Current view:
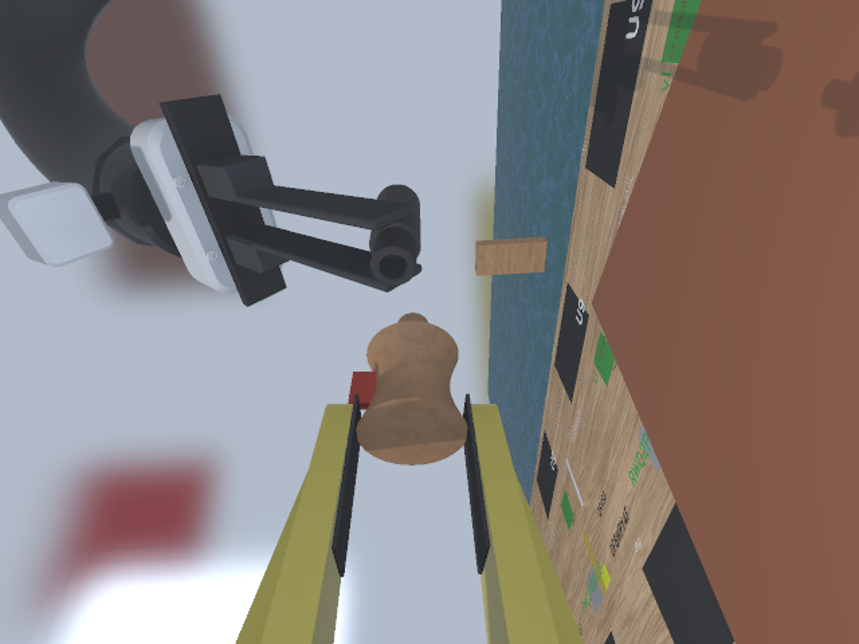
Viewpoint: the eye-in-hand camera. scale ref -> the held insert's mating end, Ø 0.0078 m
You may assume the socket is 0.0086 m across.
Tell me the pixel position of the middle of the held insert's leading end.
(413, 324)
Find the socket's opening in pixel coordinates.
(393, 267)
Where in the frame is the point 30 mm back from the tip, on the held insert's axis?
(412, 424)
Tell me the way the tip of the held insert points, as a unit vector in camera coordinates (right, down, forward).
[-0.03, -0.63, 0.78]
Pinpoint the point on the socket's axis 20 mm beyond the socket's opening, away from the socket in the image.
(390, 309)
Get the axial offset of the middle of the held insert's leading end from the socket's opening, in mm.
24.7 mm
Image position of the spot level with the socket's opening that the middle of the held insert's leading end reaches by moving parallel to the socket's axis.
(413, 270)
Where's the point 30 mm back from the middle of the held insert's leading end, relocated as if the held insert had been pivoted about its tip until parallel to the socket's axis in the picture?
(412, 425)
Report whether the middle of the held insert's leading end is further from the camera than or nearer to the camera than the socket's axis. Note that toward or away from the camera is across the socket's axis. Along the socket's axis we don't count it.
further
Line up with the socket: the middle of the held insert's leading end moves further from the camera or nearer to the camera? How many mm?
nearer, 0.9 mm
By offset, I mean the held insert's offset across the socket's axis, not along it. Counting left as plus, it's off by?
-5.9 mm
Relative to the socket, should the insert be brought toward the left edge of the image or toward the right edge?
It should be brought toward the left edge.
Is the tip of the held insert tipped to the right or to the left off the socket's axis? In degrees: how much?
0.0°
